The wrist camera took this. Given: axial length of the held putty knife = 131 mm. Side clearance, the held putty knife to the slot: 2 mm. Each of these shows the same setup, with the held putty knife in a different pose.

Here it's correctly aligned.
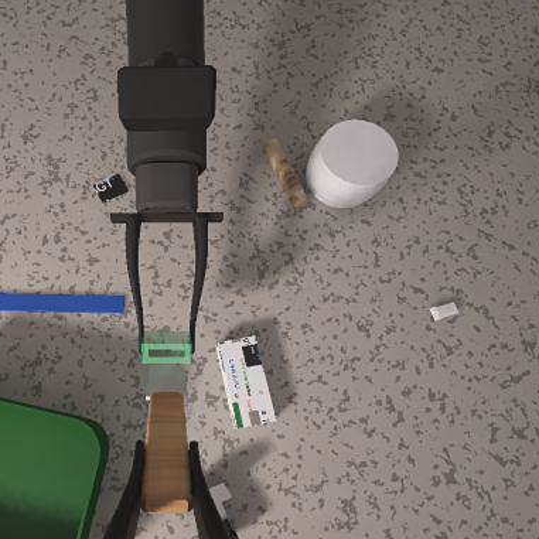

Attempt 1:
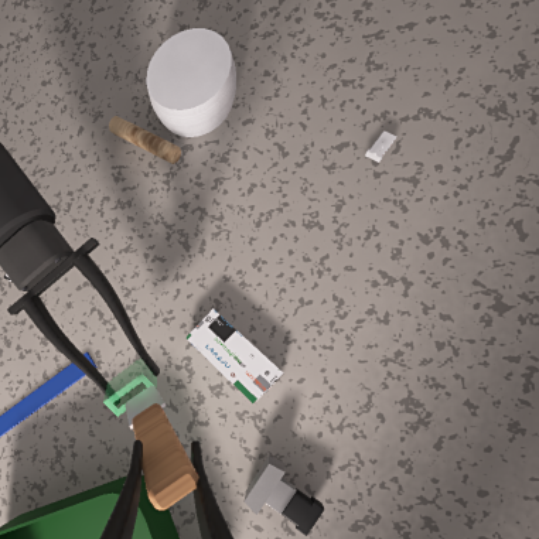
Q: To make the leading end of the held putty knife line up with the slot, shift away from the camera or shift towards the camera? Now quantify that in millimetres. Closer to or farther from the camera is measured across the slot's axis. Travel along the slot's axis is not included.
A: 7.3 mm away
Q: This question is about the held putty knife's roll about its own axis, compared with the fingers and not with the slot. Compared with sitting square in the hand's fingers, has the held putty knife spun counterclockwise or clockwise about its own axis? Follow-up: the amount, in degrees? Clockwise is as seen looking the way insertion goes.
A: 32 degrees counterclockwise
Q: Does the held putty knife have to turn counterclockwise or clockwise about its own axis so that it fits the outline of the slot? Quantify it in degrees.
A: 7 degrees counterclockwise
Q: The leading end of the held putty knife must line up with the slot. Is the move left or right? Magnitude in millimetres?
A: 6.8 mm left
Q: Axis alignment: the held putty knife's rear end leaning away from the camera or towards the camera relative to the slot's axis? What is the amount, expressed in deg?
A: 15 degrees towards
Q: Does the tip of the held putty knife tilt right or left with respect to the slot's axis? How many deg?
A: 6 degrees left
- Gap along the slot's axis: 9.5 mm

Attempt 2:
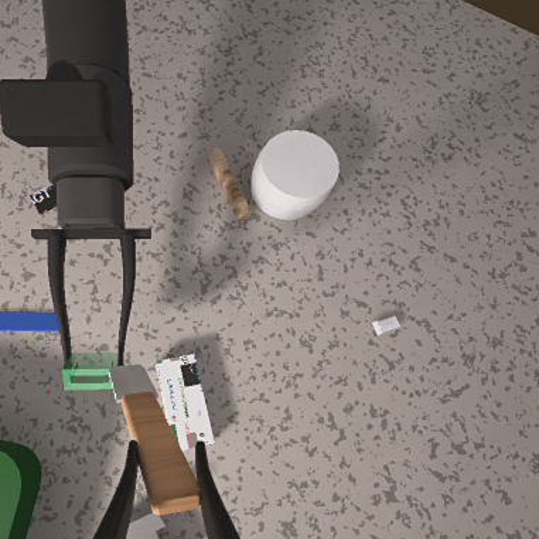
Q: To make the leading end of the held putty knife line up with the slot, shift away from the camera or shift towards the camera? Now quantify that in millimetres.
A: 20.0 mm away
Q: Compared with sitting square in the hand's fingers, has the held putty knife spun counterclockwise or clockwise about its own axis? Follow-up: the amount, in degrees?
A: 0 degrees
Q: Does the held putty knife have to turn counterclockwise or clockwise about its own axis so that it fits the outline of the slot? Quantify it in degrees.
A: 0 degrees
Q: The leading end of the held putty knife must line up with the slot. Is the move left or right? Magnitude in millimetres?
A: 21.3 mm left
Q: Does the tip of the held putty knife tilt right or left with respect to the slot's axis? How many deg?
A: 11 degrees left
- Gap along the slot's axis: 7.7 mm

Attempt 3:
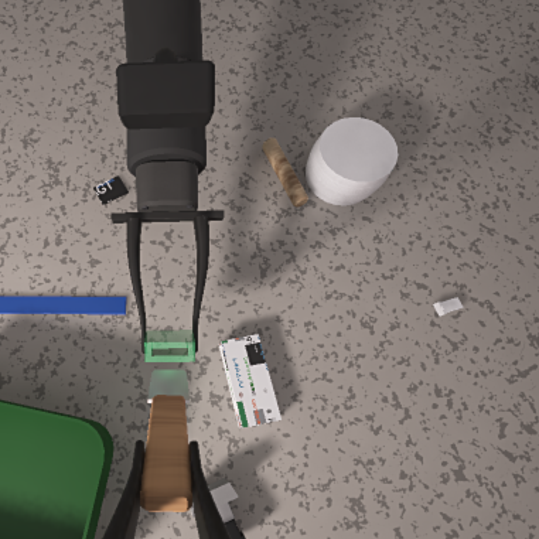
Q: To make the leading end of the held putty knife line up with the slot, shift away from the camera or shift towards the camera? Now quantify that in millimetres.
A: 5.6 mm towards
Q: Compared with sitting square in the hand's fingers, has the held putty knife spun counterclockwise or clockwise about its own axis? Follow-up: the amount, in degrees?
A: 0 degrees
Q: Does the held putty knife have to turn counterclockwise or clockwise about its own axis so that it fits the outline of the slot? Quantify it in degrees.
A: 1 degree counterclockwise
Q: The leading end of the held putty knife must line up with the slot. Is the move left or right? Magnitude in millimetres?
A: 0.7 mm right
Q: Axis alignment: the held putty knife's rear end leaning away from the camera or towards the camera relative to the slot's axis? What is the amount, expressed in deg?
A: 1 degree towards
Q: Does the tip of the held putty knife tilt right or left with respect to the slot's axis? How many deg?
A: 1 degree right
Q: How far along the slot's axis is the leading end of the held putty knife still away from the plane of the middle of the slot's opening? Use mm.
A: Hard to tell at this size: probably 4 to 33 mm. A closer look would settle it.
